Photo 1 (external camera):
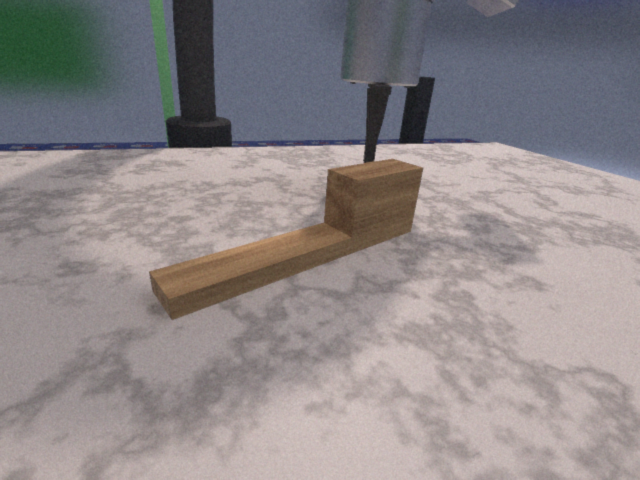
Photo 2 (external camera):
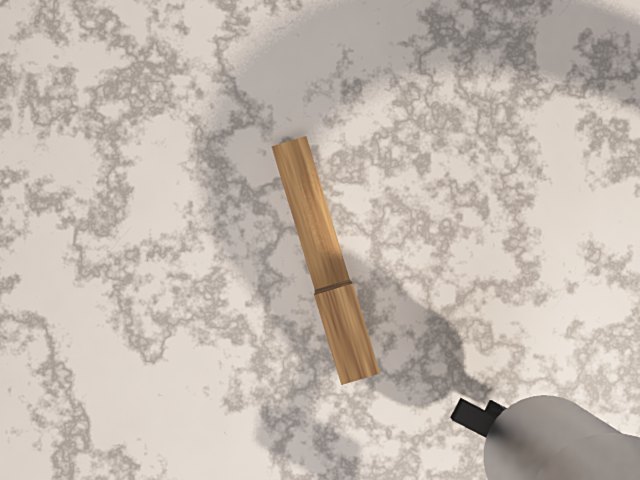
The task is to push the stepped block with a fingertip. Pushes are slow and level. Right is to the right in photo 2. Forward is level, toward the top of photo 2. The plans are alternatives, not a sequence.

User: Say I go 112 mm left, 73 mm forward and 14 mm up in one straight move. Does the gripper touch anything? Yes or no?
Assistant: Yes

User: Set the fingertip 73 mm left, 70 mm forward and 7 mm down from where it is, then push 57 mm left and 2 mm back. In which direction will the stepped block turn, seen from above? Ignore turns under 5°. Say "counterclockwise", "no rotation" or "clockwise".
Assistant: clockwise

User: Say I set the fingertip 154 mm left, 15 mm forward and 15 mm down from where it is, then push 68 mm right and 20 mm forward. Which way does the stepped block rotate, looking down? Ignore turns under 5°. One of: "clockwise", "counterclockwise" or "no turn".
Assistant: counterclockwise

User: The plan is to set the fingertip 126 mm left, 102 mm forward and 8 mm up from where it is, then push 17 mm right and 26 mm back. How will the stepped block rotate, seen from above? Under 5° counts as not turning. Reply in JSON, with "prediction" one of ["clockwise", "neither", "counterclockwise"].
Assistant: {"prediction": "neither"}

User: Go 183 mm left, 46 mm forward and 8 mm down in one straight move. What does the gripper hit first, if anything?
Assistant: The stepped block

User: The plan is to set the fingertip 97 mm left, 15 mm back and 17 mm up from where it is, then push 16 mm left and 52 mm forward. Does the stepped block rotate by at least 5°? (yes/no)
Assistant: no

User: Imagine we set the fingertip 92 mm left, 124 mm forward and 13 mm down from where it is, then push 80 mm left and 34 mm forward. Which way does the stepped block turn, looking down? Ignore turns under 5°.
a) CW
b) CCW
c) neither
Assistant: b

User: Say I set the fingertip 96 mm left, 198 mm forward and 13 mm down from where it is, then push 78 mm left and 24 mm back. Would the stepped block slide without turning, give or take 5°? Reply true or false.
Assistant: false

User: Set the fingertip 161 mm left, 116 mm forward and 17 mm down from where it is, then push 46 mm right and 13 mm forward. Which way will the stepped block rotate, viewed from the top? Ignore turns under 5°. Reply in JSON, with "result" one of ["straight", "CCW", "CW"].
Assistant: {"result": "CW"}
